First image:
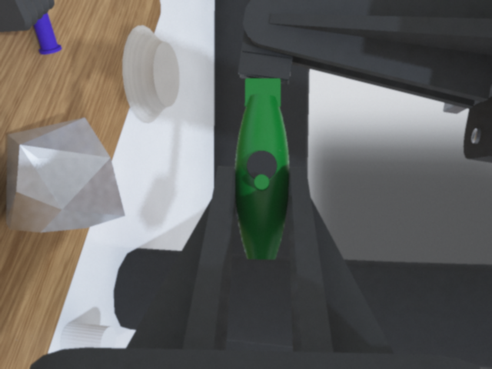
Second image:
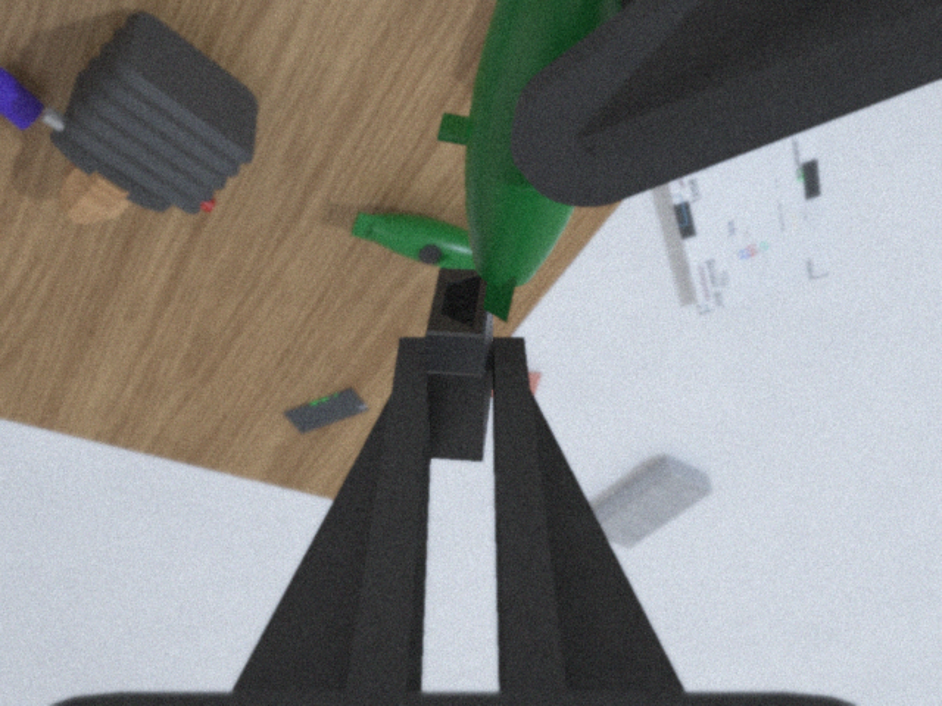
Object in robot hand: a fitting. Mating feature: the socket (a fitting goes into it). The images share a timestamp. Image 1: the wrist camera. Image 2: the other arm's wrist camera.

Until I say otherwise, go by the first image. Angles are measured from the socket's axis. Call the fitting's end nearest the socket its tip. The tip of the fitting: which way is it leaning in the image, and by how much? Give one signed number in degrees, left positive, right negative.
8°
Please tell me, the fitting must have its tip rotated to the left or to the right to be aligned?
To the right.
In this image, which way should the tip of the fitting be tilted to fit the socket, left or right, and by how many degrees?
Right, 8 degrees
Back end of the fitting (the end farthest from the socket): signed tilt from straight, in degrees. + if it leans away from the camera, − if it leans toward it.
-9°
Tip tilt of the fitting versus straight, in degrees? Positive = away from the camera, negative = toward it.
+9°
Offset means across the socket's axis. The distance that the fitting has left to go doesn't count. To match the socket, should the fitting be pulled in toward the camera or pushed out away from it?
Pushed out
